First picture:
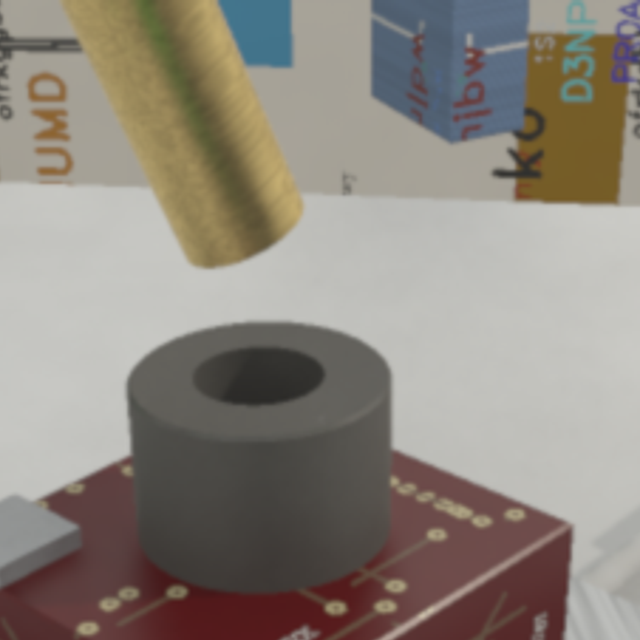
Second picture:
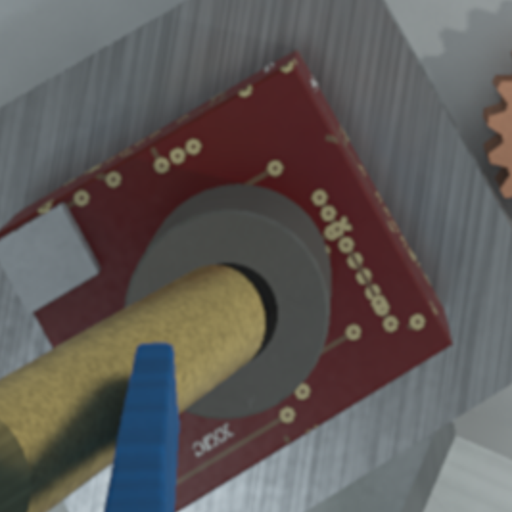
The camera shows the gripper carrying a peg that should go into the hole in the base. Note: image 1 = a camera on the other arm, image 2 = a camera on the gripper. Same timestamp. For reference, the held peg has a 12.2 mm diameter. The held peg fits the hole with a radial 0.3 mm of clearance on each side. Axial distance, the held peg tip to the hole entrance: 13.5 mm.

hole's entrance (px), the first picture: [258, 375]
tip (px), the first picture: [243, 228]
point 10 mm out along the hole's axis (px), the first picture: [255, 277]
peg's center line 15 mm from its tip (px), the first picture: [178, 87]
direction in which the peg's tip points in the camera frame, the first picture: [0.40, 0.68, 0.61]
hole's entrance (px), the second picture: [226, 314]
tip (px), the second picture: [216, 318]
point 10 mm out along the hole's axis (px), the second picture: [219, 339]
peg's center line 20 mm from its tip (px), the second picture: [128, 376]
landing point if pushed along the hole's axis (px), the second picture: [226, 286]
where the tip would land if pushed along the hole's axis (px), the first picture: [248, 360]

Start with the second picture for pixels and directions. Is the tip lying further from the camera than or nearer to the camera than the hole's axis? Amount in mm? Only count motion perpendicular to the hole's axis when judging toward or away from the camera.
3.3 mm nearer

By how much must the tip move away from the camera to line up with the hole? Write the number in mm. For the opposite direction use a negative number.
+3.3

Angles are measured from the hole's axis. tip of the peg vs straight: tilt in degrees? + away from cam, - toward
-8°

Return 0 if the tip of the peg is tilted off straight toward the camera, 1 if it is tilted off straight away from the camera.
0

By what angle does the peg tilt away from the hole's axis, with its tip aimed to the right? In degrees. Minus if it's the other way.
+20

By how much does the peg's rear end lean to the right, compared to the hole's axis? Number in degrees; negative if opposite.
-20

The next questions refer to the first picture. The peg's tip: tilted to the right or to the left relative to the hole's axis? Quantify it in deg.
21° right

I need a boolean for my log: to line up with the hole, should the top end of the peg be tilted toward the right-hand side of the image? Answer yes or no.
yes

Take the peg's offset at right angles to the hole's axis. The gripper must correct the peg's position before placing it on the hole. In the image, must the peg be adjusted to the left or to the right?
To the right

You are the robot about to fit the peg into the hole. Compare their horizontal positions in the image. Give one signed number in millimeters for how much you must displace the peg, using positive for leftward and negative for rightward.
-0.9 mm
